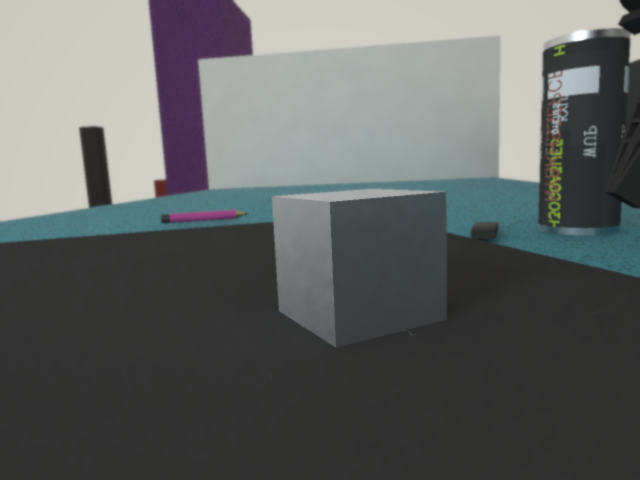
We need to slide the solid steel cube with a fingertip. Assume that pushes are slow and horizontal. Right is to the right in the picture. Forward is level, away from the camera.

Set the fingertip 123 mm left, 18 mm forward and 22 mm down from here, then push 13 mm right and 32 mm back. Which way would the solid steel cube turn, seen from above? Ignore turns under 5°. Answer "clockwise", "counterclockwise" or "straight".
clockwise
